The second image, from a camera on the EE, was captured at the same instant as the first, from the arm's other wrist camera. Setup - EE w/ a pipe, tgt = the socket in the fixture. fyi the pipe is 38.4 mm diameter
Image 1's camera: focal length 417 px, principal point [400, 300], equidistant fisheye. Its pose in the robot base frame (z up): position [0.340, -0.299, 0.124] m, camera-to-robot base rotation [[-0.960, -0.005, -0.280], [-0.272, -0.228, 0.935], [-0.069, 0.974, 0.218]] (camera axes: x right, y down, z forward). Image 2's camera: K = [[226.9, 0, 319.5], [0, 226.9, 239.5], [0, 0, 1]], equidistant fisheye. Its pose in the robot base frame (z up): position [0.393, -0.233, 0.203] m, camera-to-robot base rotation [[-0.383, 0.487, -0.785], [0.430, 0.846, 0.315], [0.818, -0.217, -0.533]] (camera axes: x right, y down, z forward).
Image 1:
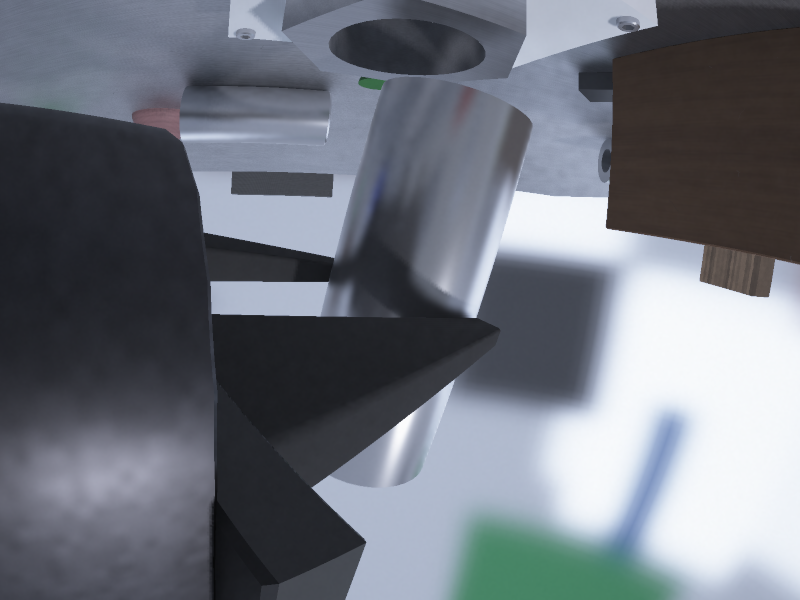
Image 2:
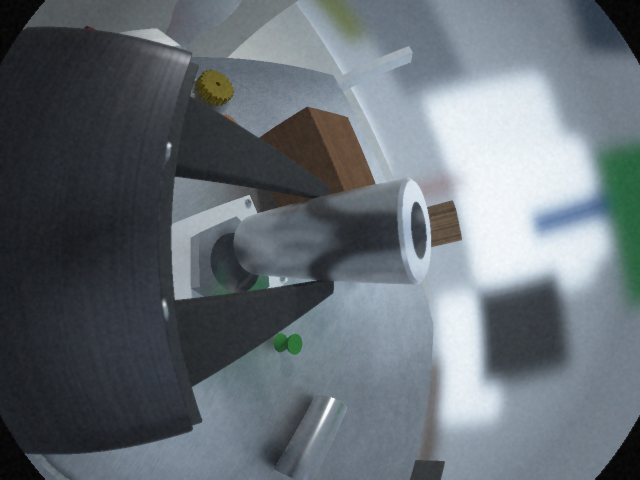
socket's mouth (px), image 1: [406, 51]
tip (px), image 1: [457, 107]
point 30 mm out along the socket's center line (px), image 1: [398, 166]
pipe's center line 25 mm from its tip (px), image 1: [430, 202]
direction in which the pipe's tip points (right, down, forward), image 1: [0.27, -0.94, -0.22]
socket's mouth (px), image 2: [237, 262]
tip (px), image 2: [260, 244]
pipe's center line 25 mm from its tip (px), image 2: [286, 242]
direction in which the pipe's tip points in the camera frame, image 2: [-0.76, 0.06, 0.65]
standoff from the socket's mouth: 0.0136 m
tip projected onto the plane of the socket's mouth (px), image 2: [247, 248]
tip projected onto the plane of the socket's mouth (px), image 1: [460, 57]
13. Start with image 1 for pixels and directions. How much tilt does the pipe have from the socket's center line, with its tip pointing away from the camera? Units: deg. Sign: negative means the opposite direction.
0.0
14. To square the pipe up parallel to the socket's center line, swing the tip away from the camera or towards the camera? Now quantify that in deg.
0.0°
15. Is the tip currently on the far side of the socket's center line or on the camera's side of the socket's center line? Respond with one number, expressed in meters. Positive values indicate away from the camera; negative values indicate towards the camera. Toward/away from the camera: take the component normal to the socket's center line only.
0.0020
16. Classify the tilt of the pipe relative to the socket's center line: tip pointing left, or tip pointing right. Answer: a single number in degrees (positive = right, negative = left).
11.7
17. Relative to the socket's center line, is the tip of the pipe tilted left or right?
right
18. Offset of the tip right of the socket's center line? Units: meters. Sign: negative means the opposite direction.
0.0133
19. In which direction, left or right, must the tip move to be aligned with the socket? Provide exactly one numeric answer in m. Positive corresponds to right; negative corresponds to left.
-0.0133
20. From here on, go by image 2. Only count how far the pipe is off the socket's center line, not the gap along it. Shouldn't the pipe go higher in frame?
No
